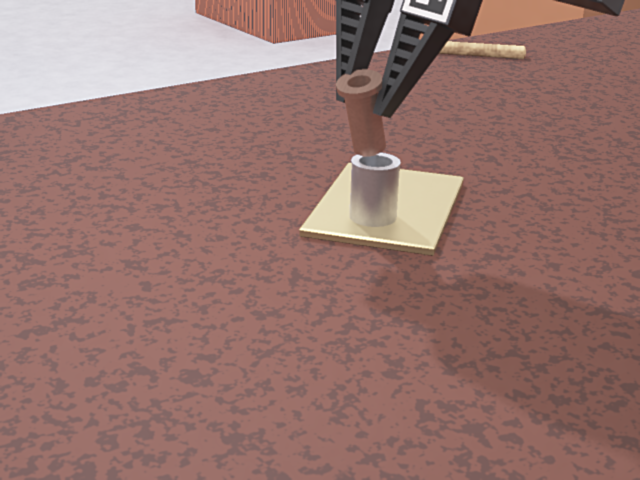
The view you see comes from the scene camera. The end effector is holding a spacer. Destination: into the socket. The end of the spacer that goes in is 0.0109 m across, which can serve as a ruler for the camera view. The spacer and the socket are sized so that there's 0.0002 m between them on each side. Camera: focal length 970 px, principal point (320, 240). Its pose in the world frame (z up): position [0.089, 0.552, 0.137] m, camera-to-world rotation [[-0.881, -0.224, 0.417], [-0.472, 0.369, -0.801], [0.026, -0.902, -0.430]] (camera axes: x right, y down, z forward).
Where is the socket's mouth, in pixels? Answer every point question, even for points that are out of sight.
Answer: (375, 161)

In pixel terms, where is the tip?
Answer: (369, 147)

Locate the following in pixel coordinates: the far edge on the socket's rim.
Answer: (376, 155)

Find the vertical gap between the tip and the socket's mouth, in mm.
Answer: 3.9 mm

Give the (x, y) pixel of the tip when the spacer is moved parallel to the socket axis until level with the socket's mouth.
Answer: (369, 158)

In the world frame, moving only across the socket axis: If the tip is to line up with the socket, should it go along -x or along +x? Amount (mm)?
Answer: -x, 2.9 mm

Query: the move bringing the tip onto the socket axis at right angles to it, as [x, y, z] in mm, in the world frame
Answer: [-2.9, 1.0, 0.0]

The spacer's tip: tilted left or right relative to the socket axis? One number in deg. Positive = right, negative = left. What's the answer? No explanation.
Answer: +10

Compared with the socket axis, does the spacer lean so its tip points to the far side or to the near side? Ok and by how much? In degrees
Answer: far side, 13 deg

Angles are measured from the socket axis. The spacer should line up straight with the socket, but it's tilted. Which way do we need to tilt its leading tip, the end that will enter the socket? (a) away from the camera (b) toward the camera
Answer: b

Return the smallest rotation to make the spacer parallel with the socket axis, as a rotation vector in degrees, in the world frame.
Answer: [16, -4, 0]
